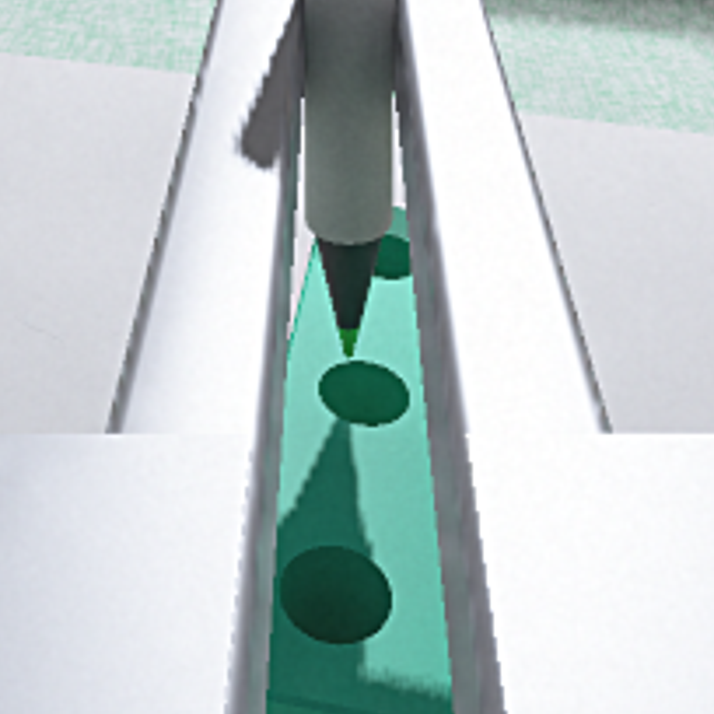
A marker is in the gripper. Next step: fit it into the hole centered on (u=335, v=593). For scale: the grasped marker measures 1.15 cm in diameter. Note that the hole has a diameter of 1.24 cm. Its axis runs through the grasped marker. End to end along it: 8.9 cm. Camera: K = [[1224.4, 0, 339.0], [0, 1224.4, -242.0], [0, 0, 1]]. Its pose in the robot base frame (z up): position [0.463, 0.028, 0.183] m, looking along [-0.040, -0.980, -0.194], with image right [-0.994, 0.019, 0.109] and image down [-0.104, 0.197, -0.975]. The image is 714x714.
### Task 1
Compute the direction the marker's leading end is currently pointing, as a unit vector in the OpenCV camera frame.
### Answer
[0.00, 0.98, 0.19]
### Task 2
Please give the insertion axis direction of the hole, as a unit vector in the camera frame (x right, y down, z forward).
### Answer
[-0.11, 0.97, 0.19]
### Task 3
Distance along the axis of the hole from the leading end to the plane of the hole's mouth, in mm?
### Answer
4.5 mm
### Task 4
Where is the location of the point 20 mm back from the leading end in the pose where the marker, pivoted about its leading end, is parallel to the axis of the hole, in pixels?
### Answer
(365, 220)
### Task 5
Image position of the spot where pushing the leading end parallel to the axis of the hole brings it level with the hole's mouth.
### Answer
(344, 384)
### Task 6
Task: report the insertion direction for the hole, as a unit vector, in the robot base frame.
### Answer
[0.00, 0.00, -1.00]
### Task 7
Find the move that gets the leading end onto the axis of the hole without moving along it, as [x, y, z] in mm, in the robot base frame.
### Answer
[1.8, 32.5, 0.0]
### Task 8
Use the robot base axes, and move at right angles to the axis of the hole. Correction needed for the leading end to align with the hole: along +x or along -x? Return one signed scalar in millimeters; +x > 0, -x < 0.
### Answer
+1.8
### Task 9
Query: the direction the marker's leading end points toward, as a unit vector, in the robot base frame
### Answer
[-0.11, 0.01, -0.99]
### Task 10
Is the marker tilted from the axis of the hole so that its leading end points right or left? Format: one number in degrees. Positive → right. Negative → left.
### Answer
+6
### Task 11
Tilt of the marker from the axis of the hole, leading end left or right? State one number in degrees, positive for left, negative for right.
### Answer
-6
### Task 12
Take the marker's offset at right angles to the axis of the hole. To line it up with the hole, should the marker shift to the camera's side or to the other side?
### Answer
the camera's side
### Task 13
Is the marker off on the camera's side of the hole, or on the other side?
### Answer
the other side
